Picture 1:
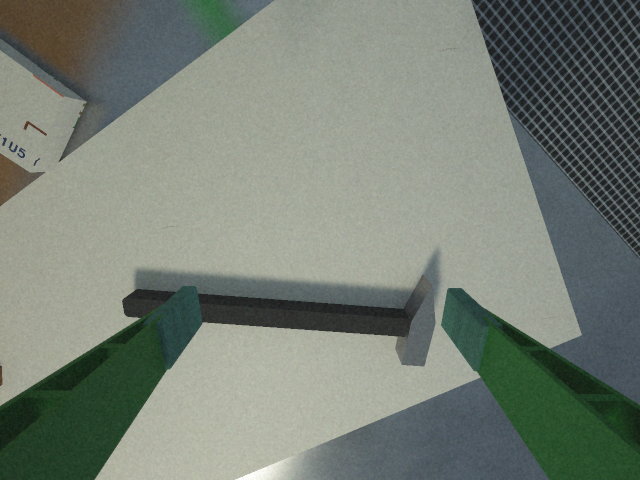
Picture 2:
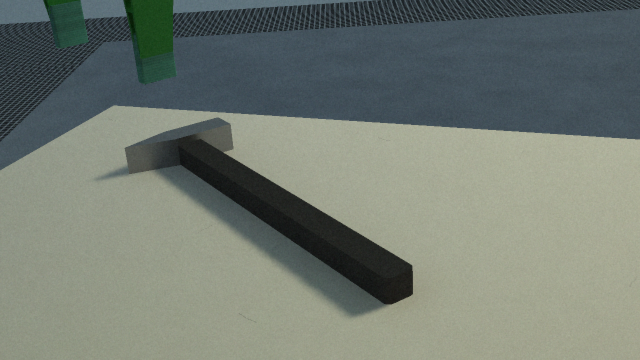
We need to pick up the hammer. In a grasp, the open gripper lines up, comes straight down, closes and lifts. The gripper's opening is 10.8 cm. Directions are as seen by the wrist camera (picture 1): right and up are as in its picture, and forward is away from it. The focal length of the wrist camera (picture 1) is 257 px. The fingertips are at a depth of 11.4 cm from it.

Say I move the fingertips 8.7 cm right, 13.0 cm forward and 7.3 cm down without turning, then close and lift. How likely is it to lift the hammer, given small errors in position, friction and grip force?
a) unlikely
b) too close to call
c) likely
c

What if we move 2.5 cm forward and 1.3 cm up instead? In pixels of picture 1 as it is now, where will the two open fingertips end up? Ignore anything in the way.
[221, 269] and [421, 271]

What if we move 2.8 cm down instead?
[200, 368] and [443, 370]

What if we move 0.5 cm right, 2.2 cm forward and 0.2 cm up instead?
[228, 290] and [432, 292]

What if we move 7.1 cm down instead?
[200, 465] and [443, 466]
